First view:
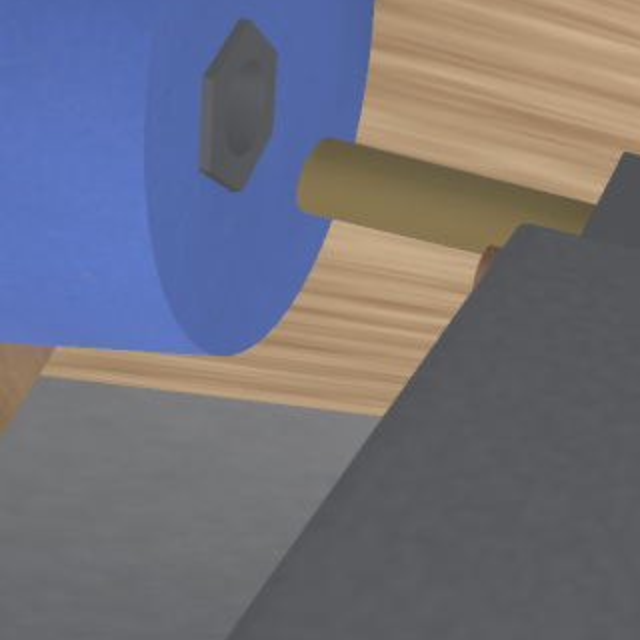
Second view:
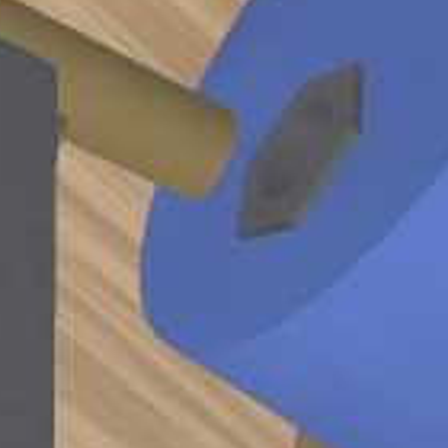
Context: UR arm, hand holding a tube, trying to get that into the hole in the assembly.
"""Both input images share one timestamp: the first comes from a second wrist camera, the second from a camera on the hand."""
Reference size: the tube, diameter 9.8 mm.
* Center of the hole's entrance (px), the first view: [246, 108]
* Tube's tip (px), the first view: [319, 174]
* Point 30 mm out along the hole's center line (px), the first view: [504, 143]
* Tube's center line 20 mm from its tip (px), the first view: [487, 216]
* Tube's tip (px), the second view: [207, 153]
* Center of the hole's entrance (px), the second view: [295, 147]
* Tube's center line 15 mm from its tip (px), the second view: [83, 91]
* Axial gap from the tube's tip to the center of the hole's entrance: 11 mm
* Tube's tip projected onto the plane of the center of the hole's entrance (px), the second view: [289, 209]
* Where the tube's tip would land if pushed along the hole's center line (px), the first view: [215, 162]

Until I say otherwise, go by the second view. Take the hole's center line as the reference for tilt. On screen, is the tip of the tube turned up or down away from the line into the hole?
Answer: up

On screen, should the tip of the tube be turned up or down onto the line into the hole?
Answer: down

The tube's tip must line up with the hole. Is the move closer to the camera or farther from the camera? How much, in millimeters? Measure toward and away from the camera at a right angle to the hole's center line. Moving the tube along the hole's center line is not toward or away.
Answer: Farther, 8 mm

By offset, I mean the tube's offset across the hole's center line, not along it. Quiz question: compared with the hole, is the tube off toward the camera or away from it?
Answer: Toward it

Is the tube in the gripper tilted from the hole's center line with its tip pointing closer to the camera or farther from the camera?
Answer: Farther

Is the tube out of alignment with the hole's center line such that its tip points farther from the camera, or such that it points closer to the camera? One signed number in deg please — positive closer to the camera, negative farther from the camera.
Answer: -9
